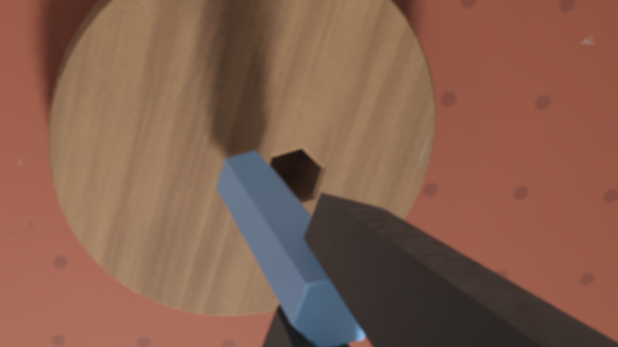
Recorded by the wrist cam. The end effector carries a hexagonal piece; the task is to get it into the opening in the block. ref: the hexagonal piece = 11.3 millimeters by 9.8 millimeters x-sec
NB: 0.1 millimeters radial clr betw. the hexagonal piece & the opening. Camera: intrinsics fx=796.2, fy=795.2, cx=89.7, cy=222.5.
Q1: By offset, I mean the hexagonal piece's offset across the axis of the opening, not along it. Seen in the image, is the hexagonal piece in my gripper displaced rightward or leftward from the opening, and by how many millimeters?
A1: Leftward, 10.4 mm
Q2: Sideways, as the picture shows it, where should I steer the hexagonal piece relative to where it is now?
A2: Further right
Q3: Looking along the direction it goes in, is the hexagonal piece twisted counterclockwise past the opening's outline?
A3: No.
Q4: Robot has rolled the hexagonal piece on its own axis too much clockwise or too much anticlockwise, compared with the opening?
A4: clockwise
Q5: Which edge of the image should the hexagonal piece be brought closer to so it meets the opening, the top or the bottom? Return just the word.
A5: bottom
